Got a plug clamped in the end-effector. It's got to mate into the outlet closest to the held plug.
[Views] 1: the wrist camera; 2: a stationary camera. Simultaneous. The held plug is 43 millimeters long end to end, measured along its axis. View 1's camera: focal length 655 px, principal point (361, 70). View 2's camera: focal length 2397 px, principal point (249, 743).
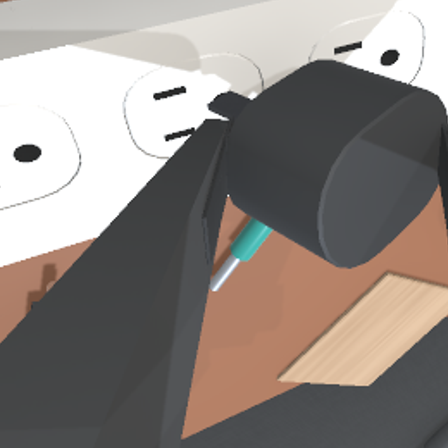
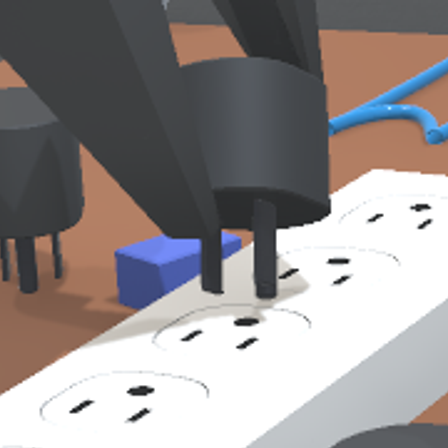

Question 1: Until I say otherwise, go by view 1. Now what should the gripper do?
Tilt the plug's rear end 28° left and 11° farther from the camera, pivoting on its tip. Move the plug 8.8 mm left and 1.2 mm closer to the camera. Then push it straight in.
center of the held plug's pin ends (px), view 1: (242, 112)
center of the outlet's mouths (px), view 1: (198, 108)
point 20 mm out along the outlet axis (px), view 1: (219, 171)
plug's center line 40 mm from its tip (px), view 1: (380, 173)
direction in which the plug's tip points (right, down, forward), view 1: [-0.75, -0.24, 0.62]
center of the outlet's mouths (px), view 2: (231, 331)
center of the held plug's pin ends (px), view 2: (252, 293)
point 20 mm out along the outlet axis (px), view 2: (226, 234)
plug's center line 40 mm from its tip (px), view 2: (246, 96)
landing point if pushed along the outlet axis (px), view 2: (253, 317)
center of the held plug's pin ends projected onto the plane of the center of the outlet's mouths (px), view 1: (237, 98)

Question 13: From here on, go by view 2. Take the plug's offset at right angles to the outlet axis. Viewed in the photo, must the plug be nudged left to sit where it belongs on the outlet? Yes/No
Yes
